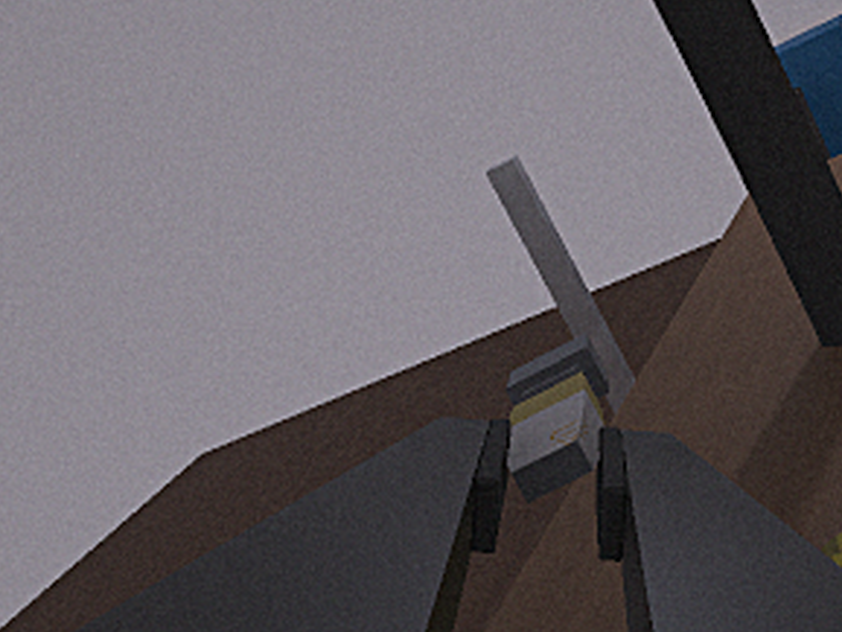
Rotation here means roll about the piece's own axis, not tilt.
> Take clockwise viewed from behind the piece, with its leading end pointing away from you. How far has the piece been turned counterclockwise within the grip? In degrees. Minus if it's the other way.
32
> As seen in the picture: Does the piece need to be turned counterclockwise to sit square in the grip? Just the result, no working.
No
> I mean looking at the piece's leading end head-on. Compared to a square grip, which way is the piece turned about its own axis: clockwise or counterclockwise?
Clockwise
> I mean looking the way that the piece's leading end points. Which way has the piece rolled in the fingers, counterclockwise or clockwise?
Counterclockwise
